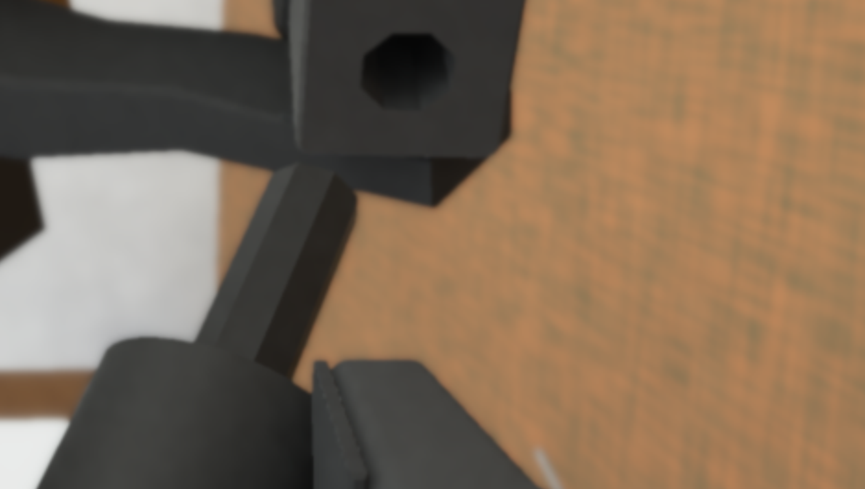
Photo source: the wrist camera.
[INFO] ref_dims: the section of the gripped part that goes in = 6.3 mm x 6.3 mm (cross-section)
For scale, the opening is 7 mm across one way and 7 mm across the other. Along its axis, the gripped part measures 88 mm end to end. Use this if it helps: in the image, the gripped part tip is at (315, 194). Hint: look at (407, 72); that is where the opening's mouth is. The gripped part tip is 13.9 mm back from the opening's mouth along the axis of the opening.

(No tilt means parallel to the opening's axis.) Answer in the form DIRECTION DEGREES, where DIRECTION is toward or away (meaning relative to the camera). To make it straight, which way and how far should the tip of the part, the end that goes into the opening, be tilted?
away 11

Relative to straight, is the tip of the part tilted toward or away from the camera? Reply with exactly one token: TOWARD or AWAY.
TOWARD

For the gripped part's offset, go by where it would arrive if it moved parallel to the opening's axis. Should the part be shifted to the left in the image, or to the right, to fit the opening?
It should be shifted to the right.

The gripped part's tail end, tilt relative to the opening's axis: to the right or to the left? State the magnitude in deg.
left, 23°

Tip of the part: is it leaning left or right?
Right.
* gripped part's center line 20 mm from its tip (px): (210, 437)
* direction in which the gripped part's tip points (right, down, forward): [0.37, -0.73, 0.57]
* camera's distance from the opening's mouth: 10.8 cm
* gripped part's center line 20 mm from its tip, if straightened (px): (330, 407)
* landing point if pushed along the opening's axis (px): (307, 83)
